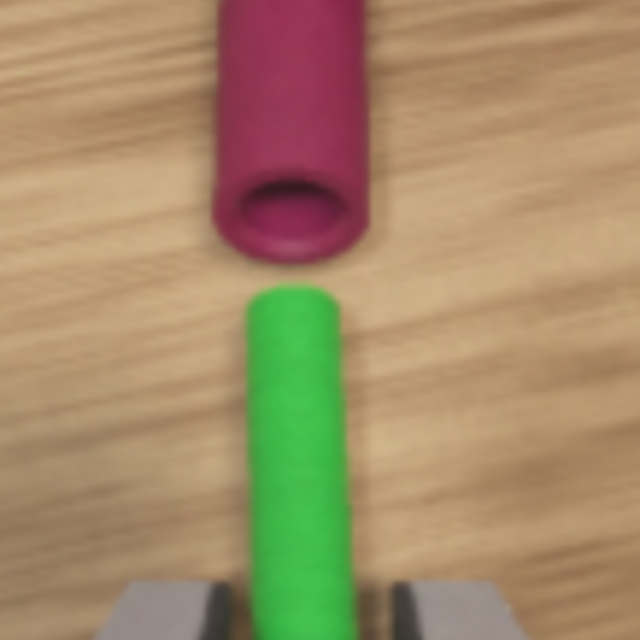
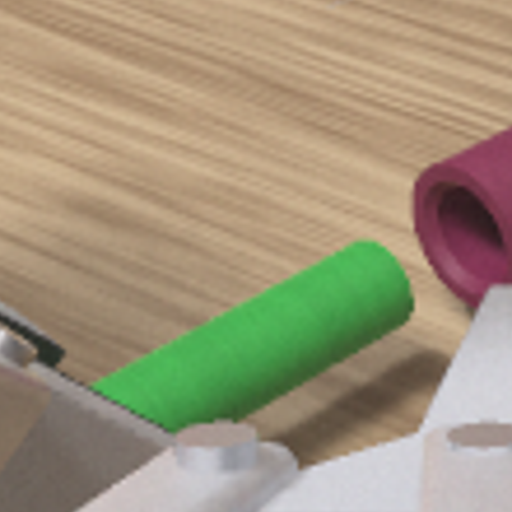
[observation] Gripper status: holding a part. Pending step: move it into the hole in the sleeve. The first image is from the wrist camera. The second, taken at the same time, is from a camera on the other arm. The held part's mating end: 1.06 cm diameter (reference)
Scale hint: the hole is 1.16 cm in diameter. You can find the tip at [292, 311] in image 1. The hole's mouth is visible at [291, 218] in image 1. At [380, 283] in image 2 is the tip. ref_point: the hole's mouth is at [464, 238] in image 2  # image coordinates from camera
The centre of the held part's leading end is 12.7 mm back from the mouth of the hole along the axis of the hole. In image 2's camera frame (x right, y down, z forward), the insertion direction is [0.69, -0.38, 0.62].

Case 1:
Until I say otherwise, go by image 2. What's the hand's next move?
It's lined up and straight, so guide it straight in.
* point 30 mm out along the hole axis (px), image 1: [289, 448]
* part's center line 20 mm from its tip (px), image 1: [298, 470]
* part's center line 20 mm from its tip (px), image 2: [238, 363]
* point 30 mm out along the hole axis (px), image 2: [253, 348]
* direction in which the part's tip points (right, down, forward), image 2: [0.66, -0.40, 0.64]
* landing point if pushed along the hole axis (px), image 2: [465, 238]
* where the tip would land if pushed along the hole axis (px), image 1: [293, 218]
